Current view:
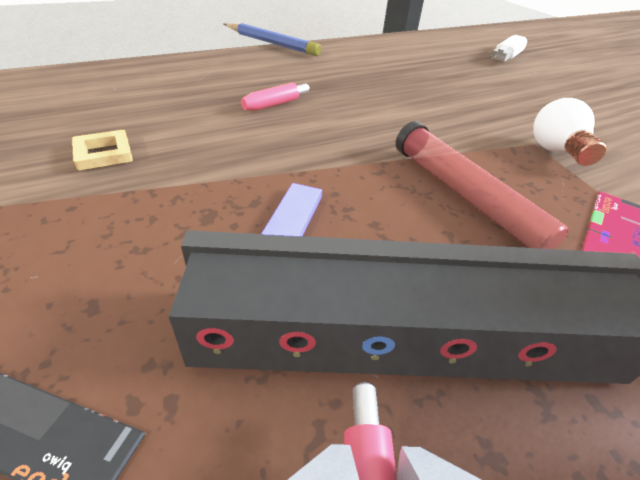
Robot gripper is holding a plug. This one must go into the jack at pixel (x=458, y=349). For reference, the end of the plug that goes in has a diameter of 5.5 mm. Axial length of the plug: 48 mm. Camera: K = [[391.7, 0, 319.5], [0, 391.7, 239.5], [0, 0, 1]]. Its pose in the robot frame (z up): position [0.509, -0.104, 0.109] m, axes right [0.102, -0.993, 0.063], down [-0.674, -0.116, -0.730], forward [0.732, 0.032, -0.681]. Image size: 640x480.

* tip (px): [363, 386]
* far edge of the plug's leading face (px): [365, 390]
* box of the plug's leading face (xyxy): [355, 382, 371, 390]
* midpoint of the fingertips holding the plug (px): [371, 474]
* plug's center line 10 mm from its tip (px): [367, 428]
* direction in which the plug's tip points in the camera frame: [0.01, -0.68, 0.73]
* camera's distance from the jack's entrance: 11.5 cm
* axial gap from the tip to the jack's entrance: 12 mm
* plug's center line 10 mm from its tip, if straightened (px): [367, 428]
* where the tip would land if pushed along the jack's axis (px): [360, 344]
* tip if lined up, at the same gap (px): [470, 391]
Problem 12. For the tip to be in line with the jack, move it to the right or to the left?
right
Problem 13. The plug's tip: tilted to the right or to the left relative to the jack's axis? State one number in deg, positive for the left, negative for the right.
0.0
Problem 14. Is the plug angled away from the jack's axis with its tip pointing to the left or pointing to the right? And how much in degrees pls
0.0 degrees
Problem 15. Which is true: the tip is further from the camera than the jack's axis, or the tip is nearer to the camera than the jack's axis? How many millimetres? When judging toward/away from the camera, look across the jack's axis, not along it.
nearer, 9 mm
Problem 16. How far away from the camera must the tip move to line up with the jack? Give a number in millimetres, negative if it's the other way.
9
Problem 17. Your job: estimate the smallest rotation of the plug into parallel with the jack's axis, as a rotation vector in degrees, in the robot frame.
[0, 0, 0]
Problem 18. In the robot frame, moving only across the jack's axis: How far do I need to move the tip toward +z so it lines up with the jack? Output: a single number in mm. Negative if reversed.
0
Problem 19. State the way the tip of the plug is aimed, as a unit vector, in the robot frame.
[1.00, 0.09, 0.00]
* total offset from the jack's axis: 27 mm
